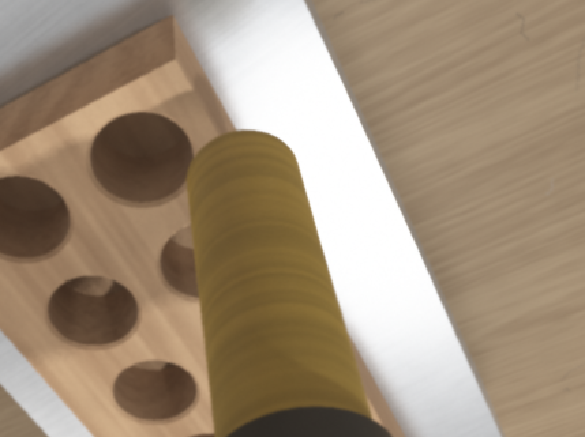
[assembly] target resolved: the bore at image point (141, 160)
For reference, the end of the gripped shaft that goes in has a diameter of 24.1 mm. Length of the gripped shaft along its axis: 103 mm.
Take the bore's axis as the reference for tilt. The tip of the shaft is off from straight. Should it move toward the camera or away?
away

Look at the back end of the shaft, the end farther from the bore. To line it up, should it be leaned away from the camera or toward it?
Toward it

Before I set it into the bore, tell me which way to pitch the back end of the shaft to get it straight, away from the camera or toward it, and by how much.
Toward the camera by 2.0°

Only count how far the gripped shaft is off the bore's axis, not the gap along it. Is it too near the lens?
Yes

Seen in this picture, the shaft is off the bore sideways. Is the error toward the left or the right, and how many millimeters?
Toward the right, 22 mm

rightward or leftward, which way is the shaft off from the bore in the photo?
rightward

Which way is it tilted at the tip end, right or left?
left
